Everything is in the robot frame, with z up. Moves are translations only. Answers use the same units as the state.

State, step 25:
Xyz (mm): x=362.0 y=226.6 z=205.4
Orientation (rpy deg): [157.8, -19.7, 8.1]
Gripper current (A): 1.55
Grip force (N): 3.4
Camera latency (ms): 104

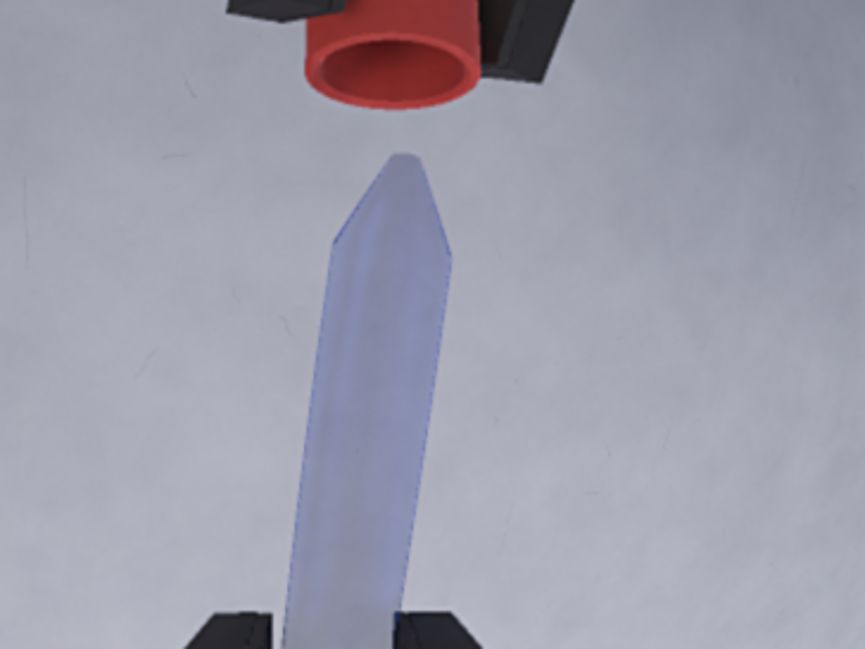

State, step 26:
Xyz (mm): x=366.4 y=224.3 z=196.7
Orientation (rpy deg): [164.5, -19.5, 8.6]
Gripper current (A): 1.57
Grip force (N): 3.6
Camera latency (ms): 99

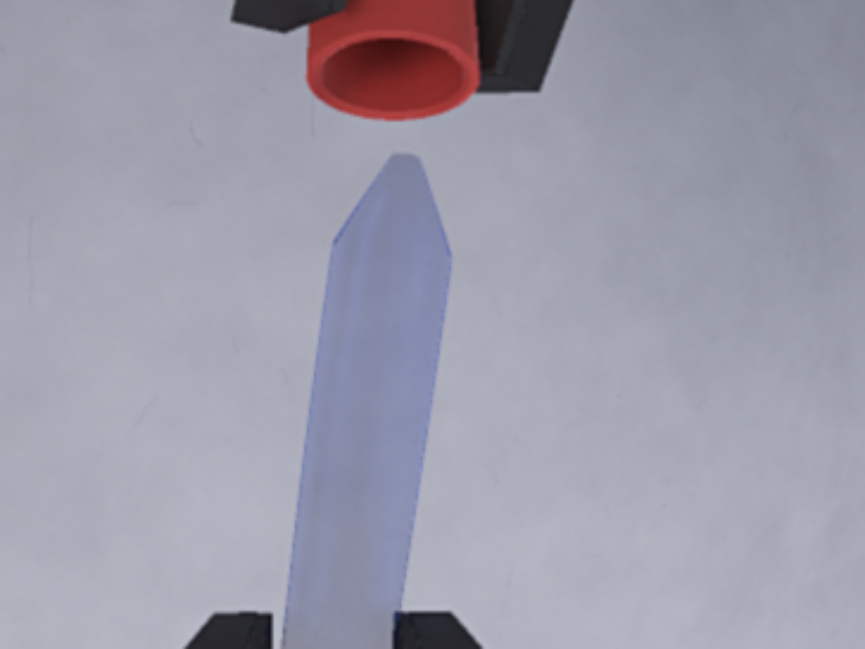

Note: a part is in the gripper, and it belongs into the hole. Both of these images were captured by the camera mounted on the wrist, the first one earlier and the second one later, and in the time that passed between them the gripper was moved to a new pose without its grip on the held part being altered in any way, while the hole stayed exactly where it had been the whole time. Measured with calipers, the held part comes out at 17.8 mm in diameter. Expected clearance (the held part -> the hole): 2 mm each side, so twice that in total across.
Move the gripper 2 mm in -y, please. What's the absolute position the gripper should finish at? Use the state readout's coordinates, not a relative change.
x=366.4 y=222.3 z=196.7
